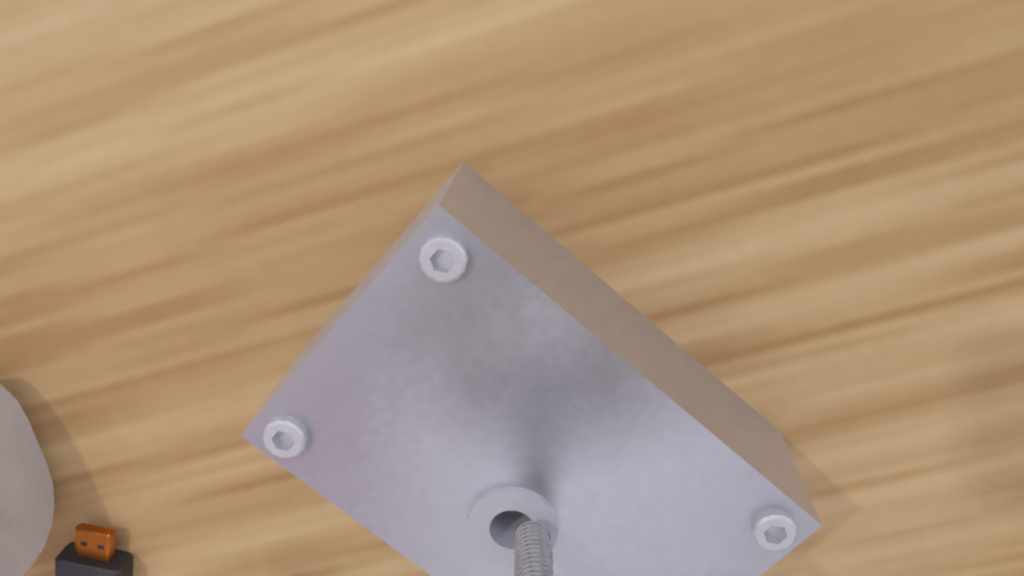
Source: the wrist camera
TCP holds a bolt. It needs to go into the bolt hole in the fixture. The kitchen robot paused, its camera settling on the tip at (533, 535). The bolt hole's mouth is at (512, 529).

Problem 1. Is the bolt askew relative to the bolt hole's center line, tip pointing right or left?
left
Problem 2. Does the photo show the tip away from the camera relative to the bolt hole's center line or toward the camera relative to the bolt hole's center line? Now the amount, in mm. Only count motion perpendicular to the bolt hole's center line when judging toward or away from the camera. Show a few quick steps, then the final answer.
Tip at (533, 535), bolt hole at (512, 529)
Gap along the axis ≈ 2.0 mm
Pushed straight in, it lands at (533, 528)
Its miss has a component of 4.0 px toward the camera
Scale that way ≈ 5.14 px/mm
Offset = 4.0 / 5.14 = 0.8 mm
Final answer: 0.8 mm toward
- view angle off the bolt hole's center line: 36 degrees
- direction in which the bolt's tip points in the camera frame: [0.01, -0.33, 0.94]
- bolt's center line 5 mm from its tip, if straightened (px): (531, 555)
